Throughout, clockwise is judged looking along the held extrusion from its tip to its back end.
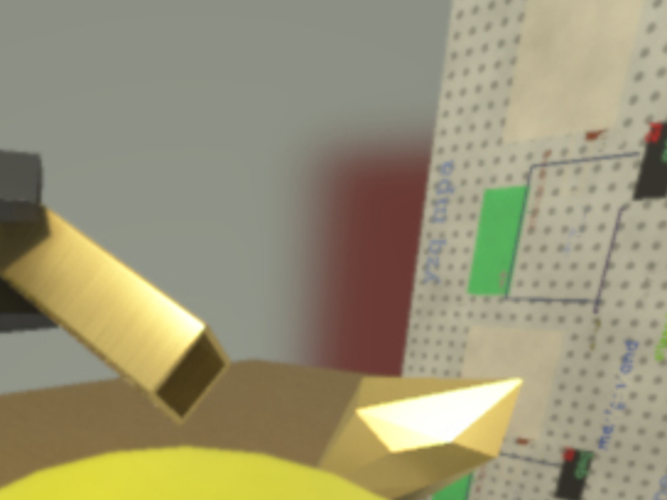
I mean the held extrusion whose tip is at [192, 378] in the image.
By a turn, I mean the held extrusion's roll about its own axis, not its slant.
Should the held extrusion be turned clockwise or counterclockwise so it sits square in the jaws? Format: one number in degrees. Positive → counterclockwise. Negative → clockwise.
-30
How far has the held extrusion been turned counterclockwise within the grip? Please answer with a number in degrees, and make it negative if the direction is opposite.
+30
